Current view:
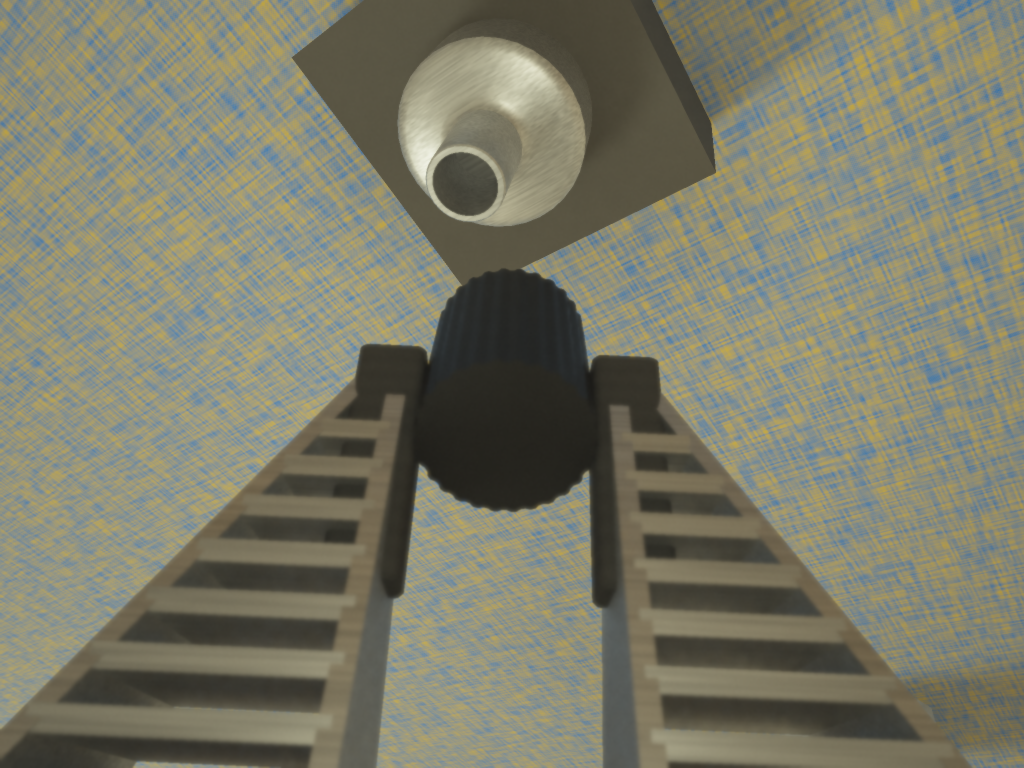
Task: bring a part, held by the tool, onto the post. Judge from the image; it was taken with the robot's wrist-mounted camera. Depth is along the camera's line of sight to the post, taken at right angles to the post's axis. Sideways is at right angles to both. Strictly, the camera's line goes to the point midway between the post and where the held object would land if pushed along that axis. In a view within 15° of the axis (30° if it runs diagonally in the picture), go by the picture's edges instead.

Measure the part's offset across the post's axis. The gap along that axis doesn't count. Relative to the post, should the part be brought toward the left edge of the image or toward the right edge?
It should be brought toward the left edge.

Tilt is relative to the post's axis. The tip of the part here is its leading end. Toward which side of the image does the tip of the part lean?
Left

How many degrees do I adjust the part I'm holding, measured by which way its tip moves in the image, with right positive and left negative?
5°

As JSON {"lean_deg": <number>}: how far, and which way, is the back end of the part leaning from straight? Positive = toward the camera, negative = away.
{"lean_deg": 11}

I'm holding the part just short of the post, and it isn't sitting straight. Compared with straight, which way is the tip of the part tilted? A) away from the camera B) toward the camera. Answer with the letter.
A
